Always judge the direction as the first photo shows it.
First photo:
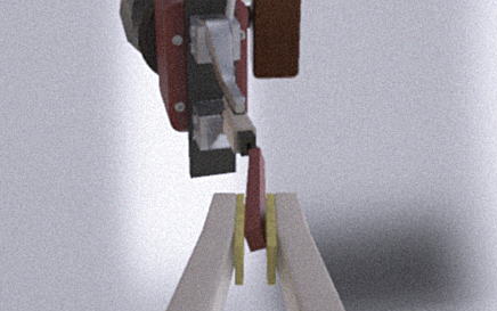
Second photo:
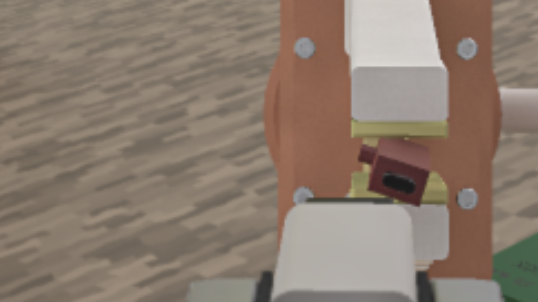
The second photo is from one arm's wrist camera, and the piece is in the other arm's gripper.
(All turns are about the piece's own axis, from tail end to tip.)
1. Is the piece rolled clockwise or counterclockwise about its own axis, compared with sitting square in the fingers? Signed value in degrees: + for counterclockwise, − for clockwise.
17.5
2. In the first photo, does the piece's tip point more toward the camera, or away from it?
away
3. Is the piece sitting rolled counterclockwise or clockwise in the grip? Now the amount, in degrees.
17.5° counterclockwise
